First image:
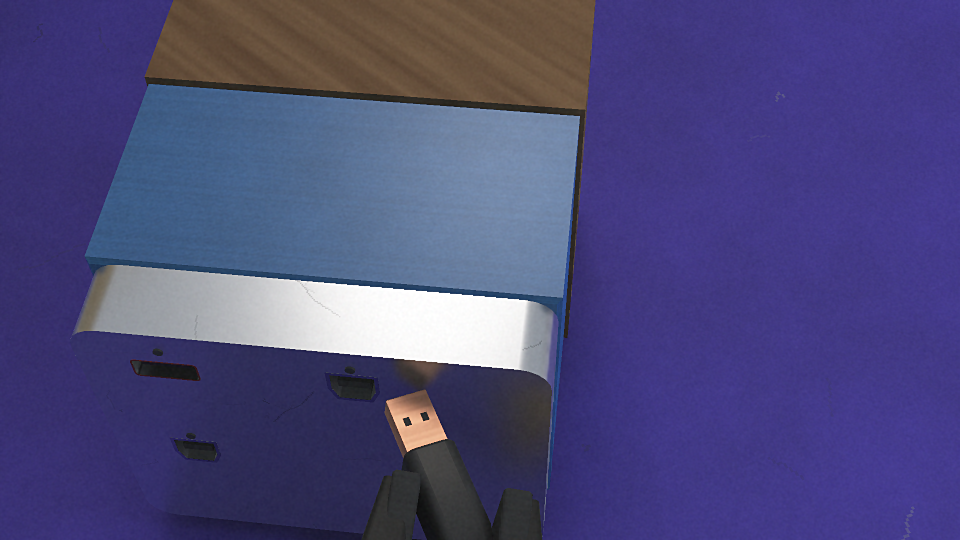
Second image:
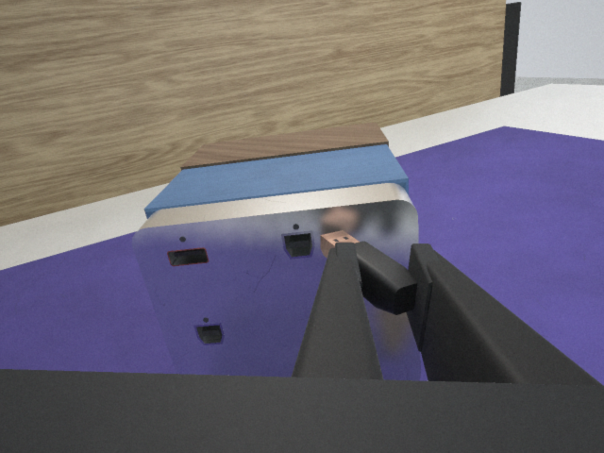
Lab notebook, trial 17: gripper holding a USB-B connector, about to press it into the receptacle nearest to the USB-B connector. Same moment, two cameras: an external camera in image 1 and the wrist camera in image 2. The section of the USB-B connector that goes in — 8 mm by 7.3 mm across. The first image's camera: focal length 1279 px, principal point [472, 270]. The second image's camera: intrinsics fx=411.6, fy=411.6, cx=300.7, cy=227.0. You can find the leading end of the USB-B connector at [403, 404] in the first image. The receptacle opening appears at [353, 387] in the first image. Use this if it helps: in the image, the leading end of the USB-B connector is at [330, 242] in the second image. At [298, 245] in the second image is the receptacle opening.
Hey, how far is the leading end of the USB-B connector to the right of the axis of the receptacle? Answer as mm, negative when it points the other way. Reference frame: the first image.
10.1
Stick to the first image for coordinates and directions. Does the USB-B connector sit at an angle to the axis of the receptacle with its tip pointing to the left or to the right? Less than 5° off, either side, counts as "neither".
left
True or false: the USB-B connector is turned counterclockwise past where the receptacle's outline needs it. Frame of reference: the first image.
False
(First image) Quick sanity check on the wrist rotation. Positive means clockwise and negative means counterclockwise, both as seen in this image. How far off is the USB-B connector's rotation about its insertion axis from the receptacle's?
8°
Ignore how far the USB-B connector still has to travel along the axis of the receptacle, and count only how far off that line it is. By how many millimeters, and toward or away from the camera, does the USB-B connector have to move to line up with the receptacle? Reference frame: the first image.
3.2 mm away from the camera.
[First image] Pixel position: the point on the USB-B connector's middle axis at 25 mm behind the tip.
[452, 517]
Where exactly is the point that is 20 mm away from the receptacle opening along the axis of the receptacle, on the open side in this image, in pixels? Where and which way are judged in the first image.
[334, 480]
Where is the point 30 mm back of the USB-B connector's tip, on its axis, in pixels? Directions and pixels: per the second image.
[391, 287]
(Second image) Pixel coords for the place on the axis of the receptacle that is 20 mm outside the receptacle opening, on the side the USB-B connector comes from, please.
[296, 278]
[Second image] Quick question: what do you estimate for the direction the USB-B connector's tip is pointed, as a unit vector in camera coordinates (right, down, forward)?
[-0.46, -0.35, 0.82]
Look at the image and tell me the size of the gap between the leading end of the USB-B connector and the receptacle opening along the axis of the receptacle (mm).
3.4 mm
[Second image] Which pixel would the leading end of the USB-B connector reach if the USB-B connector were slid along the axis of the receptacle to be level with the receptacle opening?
[330, 238]
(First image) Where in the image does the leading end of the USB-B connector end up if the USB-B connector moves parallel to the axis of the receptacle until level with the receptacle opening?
[406, 389]
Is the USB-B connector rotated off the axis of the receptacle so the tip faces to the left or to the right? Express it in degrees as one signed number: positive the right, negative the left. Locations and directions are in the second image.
-29
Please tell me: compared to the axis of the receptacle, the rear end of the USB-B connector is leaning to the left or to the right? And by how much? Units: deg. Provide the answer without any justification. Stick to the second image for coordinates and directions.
right, 29°
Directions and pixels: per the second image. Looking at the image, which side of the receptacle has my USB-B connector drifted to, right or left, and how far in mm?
Right, 10.3 mm
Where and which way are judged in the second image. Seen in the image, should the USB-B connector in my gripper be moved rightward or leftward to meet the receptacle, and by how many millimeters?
Leftward, 10.3 mm
